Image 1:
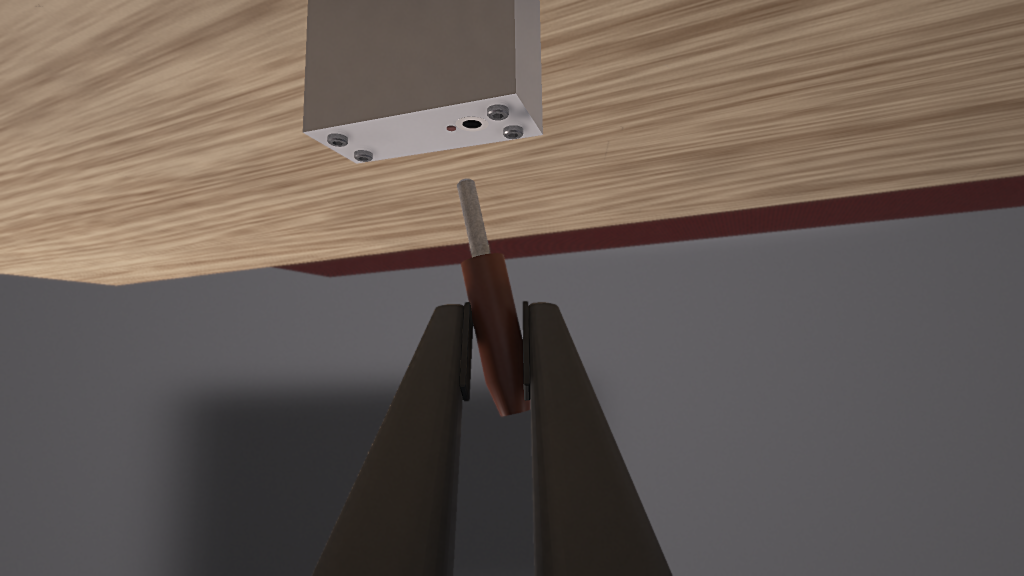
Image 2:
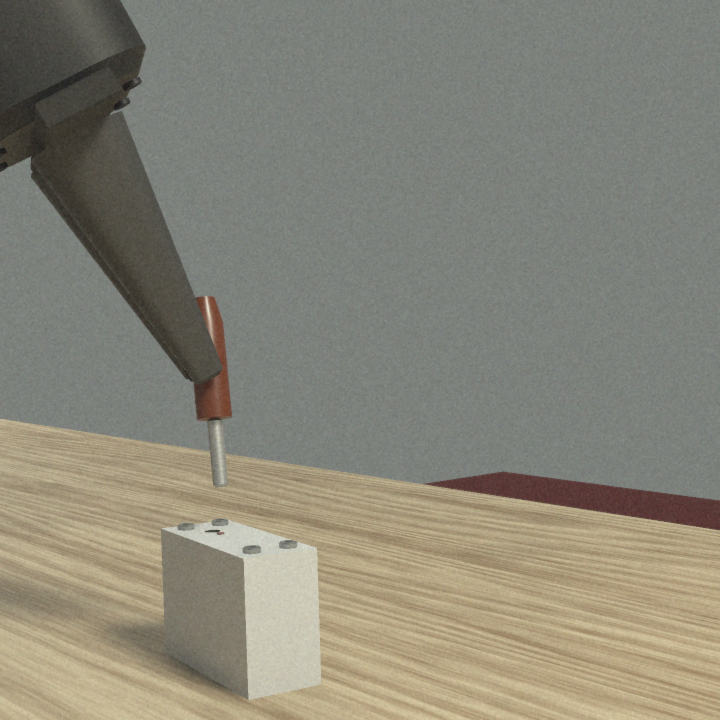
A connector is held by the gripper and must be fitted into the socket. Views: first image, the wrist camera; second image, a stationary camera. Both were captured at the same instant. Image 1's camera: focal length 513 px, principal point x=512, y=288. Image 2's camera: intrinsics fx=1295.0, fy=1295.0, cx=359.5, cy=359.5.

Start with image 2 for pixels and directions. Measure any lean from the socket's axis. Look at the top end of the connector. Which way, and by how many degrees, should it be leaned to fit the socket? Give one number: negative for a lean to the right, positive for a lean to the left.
-3°
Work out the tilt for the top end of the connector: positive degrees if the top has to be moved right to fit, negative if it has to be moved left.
+3°
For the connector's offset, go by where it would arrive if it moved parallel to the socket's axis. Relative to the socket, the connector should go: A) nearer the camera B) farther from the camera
B
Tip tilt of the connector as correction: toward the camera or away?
As correction, the tip should be tilted 11° away from the camera.
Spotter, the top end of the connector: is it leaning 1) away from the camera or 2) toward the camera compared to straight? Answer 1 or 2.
1
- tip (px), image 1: x=465, y=181
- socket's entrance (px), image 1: x=472, y=124
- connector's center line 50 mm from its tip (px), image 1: x=515, y=411
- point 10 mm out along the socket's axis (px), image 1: x=472, y=168
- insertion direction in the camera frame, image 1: [-0.01, -0.99, 0.13]
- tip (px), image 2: x=220, y=486
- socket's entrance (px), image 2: x=212, y=531
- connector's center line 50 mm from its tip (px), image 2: x=203, y=299
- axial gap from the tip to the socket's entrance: 11.9 mm
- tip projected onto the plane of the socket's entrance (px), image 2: x=222, y=531
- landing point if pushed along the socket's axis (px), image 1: x=465, y=129
